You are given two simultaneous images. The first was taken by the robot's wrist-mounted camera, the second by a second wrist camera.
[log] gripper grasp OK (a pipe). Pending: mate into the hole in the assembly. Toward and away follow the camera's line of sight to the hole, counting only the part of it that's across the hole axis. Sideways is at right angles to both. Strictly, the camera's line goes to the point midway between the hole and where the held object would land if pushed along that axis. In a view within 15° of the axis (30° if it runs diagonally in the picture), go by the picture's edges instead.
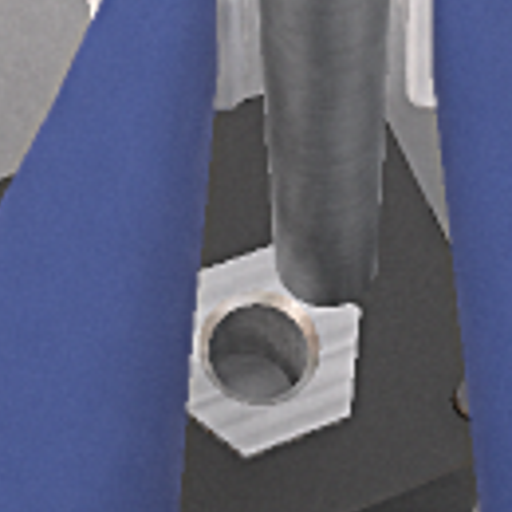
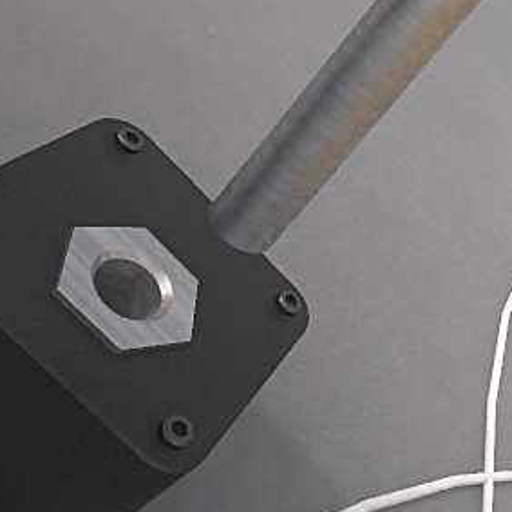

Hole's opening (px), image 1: (259, 347)
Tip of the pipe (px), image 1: (326, 258)
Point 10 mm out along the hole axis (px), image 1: (270, 305)
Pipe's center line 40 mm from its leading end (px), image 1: (324, 39)
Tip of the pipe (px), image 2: (241, 225)
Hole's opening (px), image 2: (133, 284)
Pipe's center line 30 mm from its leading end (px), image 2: (376, 63)
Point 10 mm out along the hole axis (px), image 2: (177, 245)
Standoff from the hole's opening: 0.0209 m
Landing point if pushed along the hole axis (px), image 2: (144, 309)
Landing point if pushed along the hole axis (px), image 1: (299, 350)
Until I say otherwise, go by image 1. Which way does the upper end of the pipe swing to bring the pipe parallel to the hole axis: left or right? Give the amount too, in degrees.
Right, 7°
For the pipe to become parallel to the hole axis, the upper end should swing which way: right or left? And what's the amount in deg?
Right, 7°
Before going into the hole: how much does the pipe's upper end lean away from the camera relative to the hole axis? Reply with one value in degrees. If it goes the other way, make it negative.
-4
